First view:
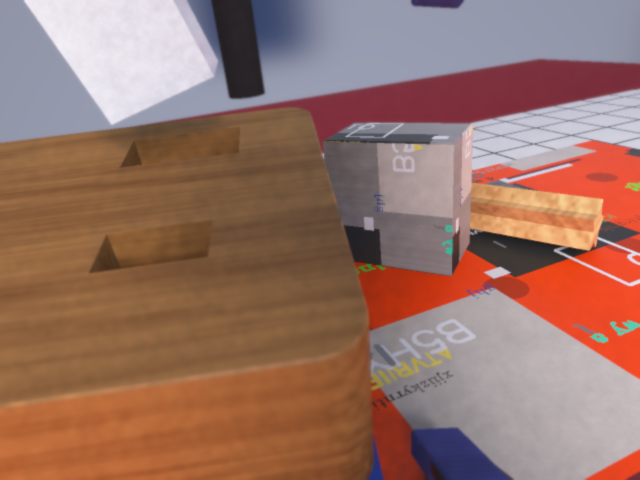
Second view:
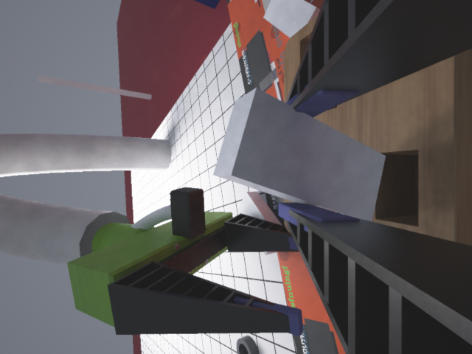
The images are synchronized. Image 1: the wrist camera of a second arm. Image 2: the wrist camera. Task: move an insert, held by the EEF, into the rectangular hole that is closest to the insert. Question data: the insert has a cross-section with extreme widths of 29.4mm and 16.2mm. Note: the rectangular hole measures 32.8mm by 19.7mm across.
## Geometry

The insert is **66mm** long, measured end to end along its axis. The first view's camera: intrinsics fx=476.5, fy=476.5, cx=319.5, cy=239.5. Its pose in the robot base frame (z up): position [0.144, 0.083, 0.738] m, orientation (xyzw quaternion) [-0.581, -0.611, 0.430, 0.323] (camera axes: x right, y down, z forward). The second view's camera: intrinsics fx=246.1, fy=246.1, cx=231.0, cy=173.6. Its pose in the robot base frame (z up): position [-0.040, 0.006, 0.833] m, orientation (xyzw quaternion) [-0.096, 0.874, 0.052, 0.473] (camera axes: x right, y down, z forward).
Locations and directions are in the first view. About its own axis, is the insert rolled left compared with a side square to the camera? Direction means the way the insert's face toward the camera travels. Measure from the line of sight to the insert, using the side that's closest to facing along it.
yes
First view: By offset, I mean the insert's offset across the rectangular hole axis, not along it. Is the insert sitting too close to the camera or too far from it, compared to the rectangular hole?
Too close
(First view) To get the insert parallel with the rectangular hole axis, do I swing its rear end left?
no
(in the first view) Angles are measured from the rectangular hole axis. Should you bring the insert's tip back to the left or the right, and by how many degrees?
The left, 17°
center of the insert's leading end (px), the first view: (166, 91)
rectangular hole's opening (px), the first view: (183, 146)
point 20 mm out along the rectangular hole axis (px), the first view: (165, 77)
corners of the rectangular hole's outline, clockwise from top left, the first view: (134, 140), (240, 126), (238, 152), (119, 168)
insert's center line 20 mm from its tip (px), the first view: (121, 16)
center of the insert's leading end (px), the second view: (361, 188)
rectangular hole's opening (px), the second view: (395, 187)
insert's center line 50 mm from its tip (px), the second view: (271, 150)
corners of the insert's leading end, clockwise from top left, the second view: (352, 158), (385, 155), (371, 223), (339, 217)
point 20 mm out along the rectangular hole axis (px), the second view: (364, 188)
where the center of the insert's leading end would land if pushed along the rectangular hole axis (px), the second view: (387, 187)
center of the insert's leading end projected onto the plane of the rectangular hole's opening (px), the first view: (183, 151)
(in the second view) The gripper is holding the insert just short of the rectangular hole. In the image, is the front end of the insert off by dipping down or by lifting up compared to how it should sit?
down
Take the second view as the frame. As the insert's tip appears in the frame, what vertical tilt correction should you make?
Tip tilted up
